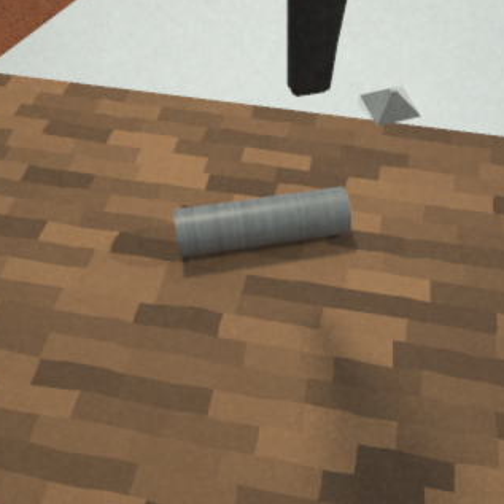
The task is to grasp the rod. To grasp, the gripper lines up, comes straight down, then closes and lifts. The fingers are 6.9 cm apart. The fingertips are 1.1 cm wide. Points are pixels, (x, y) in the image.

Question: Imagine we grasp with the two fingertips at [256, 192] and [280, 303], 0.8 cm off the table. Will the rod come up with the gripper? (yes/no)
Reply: yes
